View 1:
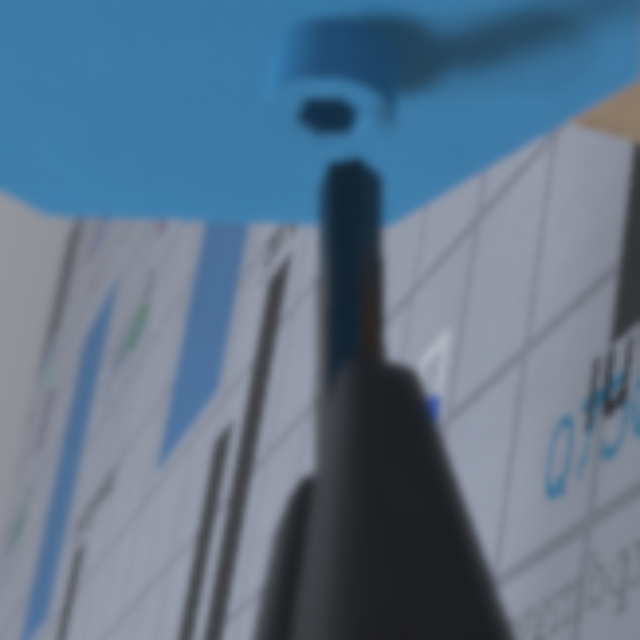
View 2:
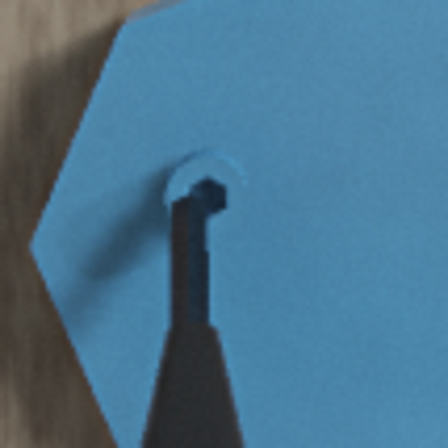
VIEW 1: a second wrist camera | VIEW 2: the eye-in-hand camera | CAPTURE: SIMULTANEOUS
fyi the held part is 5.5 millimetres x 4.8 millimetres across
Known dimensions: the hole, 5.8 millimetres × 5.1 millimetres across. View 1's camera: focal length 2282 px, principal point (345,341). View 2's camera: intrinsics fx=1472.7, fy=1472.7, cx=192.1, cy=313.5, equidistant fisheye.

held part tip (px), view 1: (350,180)
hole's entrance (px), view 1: (330,118)
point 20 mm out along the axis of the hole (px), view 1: (305,311)
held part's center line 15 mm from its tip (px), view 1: (350,283)
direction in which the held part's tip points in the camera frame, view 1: [0.00, -0.61, 0.79]
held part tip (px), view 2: (189,209)
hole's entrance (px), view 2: (207,198)
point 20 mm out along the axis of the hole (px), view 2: (206,229)
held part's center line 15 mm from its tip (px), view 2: (189,275)
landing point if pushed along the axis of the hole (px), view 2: (190,200)
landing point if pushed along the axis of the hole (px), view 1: (357,123)

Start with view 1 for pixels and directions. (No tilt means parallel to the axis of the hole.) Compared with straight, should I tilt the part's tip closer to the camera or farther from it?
Closer to the camera.

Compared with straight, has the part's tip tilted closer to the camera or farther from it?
Farther from the camera.

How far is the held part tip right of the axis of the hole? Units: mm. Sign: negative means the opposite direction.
2

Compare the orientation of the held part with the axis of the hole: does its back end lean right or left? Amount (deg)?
4° right

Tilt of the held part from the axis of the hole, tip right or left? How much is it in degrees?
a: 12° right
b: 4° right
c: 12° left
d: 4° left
d
